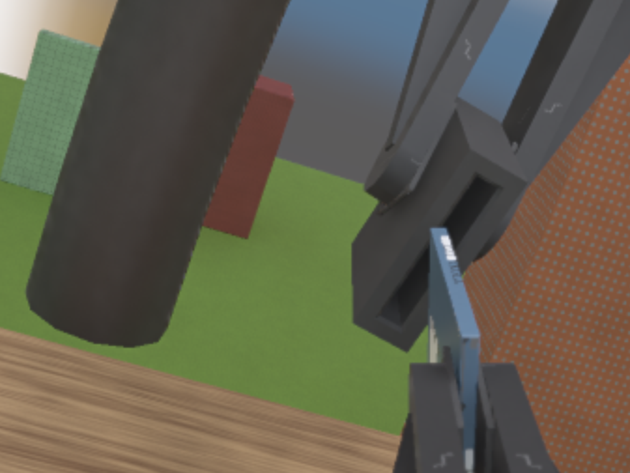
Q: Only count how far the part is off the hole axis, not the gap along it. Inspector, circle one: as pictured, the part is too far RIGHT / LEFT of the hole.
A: Left

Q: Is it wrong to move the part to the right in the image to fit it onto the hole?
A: No

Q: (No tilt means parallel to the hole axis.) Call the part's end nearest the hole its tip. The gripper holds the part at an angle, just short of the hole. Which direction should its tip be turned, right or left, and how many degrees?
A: Right, 2.0 degrees

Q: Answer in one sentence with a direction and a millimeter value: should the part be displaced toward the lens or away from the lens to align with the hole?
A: It should be displaced 7 mm toward the lens.

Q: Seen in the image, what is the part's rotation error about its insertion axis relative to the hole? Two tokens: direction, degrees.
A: anticlockwise 31.3
